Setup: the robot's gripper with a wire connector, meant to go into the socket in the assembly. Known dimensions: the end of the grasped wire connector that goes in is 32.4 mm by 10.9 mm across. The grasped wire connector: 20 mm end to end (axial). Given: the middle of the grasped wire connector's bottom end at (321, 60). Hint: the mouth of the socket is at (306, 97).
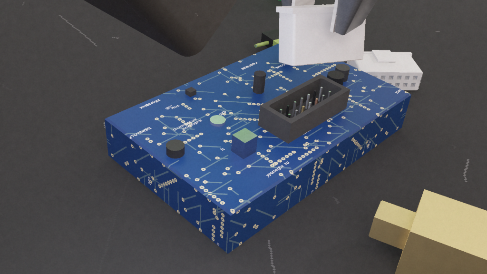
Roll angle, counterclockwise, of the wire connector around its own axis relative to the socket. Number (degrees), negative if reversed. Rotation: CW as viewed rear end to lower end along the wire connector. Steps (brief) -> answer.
Across its lower end, its midline runs from (285, 64) to (355, 57)
Matched to the socket, that would run from (294, 66) to (345, 56)
So it's rolled about 19° clockwise
Final answer: -19
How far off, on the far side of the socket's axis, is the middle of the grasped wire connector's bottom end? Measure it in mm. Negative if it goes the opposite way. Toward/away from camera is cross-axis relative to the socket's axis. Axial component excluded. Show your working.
Lower end at (321, 60), socket at (306, 97)
Gap along the axis ≈ 13.8 mm
Pushed straight in, it lands at (316, 91)
Its miss has a component of 6.8 px to the far side
Scale that way ≈ 1.33 px/mm
Offset = 6.8 / 1.33 = 5.1 mm
Final answer: 5.1
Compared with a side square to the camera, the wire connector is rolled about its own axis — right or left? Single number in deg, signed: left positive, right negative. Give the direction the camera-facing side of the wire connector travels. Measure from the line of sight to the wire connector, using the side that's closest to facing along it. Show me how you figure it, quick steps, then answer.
Across its lower end, its midline runs from (285, 64) to (355, 57)
Square to the camera, that would run from (279, 60) to (364, 61)
So it's rolled about 35° right
Final answer: -35
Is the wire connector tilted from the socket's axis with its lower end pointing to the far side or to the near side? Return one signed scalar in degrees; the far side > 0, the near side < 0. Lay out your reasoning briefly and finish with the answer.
If it were straight, the wire connector would be seen about 62° from end-on
It's seen about 81° from end-on
Its rear end leans 81 - 62 = 19° to the far side, so its lower end points to the near side
Final answer: -19
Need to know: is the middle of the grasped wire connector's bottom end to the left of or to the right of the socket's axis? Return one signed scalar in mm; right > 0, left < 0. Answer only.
3.3
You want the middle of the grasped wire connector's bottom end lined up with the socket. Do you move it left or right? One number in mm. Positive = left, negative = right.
3.3
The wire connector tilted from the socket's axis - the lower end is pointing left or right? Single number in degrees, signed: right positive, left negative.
7
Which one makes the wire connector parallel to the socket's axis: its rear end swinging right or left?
right
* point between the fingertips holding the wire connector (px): (321, 17)
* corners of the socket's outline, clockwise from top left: (267, 105), (321, 77), (343, 88), (290, 118)
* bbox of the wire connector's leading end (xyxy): [277, 56, 364, 66]
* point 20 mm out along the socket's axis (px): (314, 51)
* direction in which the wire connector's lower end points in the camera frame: [0.01, 0.96, 0.29]
